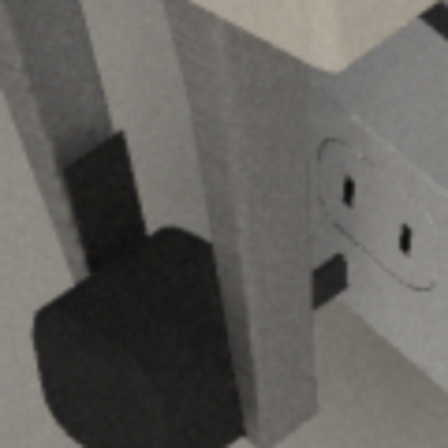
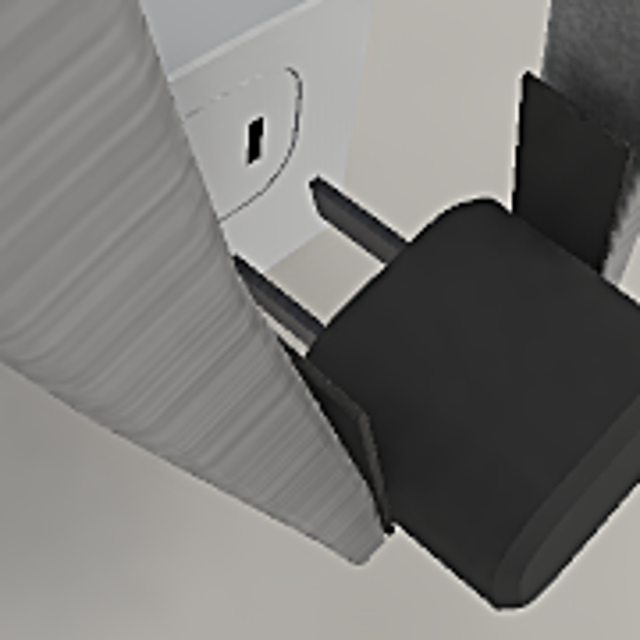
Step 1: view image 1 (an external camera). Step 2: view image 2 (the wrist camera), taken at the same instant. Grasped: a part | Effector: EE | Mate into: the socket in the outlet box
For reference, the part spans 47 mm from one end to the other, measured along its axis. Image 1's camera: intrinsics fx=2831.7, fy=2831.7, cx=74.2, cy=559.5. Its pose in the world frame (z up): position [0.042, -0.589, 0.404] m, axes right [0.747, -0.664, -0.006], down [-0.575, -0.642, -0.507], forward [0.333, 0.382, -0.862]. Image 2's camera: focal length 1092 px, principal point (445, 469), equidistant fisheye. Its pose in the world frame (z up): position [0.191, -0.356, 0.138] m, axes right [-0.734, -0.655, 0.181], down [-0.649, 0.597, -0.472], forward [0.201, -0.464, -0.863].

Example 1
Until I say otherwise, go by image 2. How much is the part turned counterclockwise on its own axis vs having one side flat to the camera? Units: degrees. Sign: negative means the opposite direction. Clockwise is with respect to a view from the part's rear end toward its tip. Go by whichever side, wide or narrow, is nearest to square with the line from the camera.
-17

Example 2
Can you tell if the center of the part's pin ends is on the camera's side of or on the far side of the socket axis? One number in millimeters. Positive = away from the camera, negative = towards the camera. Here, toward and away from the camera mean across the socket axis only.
-0.5

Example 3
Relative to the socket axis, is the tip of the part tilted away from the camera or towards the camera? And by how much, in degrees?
4° away

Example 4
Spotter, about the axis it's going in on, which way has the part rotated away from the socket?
Counterclockwise

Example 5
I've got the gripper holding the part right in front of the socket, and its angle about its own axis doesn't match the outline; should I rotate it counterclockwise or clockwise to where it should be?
Rotate it 16° clockwise.

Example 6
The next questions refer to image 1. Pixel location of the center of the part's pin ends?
(316, 252)

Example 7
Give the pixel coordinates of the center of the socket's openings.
(376, 215)

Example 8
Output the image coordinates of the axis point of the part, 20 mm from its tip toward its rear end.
(223, 316)

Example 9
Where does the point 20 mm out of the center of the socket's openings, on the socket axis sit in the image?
(285, 284)

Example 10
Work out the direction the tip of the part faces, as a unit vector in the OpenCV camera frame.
[0.75, -0.53, 0.39]

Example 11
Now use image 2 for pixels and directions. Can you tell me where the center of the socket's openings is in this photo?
(214, 166)

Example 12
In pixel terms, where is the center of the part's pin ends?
(276, 231)

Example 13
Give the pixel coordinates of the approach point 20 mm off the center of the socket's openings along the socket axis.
(335, 266)

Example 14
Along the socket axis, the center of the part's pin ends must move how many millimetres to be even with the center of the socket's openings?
11.9 mm

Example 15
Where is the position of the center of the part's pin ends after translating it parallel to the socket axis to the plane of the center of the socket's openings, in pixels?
(206, 172)

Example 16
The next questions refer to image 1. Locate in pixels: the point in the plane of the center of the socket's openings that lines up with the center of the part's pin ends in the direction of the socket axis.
(371, 211)

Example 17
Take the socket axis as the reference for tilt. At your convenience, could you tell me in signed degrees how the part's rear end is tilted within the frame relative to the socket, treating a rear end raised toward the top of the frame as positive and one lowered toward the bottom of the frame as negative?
+2°

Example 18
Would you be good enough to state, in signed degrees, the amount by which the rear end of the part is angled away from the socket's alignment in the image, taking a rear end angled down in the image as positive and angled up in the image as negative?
-2°
